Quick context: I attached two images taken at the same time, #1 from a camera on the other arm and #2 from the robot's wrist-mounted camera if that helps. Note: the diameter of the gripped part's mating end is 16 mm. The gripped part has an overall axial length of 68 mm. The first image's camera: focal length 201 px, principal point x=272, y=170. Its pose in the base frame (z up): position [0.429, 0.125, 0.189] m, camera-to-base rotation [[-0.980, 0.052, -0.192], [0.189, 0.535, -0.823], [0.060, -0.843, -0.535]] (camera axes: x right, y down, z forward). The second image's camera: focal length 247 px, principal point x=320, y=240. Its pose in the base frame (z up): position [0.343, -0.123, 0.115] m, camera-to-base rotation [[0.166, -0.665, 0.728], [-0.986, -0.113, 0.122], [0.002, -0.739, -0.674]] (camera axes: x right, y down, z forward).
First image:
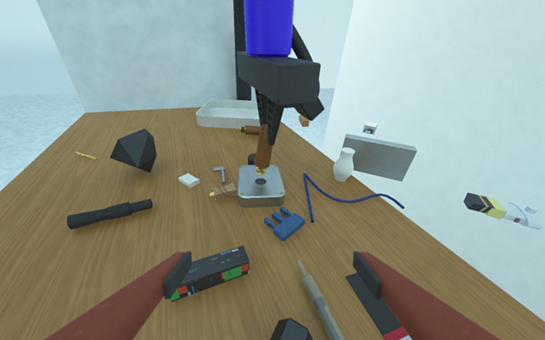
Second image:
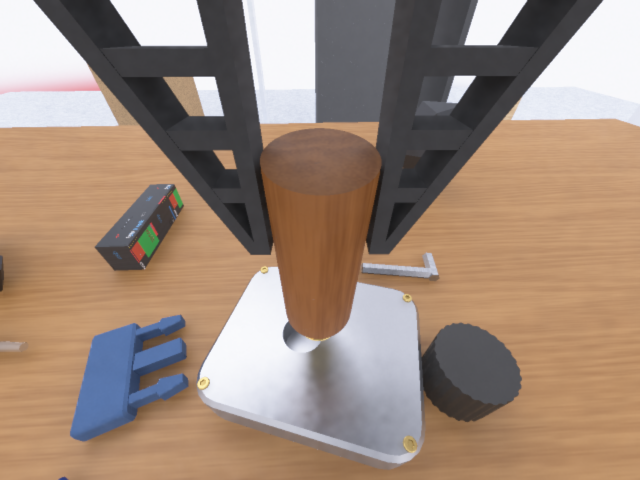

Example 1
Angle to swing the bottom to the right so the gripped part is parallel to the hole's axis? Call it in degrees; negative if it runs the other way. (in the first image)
7

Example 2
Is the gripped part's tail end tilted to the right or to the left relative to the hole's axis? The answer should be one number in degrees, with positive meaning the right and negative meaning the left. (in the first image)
7

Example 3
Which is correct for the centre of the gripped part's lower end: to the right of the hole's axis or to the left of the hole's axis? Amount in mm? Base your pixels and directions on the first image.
1 mm left

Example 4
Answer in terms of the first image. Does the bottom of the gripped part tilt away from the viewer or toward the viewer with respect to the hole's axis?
Toward

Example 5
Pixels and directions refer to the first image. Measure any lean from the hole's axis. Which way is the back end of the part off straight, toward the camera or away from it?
Away from the camera, by 3°.

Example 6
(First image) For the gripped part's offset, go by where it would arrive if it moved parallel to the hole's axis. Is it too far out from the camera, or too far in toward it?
Too far out from the camera, 7 mm.

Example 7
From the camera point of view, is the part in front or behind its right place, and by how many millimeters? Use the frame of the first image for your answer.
Behind, 7 mm
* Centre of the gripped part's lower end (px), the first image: x=260, y=171
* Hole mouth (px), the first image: x=260, y=181
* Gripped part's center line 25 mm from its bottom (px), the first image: x=263, y=156
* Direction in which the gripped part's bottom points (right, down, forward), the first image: [-0.18, 0.86, 0.48]
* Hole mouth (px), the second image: x=302, y=332
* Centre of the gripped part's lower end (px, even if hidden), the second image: x=318, y=320
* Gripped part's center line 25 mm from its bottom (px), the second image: x=318, y=287
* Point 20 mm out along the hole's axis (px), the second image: x=300, y=305
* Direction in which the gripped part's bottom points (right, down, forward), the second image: [-0.01, 0.64, 0.76]
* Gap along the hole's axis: 12 mm
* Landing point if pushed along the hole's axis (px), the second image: x=318, y=335
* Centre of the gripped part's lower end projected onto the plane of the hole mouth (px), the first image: x=260, y=178

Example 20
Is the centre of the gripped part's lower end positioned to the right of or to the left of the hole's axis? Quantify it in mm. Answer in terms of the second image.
6 mm right

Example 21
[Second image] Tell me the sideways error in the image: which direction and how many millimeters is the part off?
Right, 6 mm
